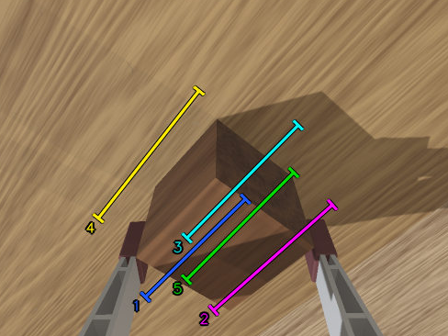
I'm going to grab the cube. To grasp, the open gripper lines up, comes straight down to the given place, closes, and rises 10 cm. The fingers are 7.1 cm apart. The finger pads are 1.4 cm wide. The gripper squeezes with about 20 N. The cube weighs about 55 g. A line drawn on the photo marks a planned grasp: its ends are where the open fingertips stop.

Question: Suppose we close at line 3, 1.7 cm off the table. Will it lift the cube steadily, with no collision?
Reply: Yes
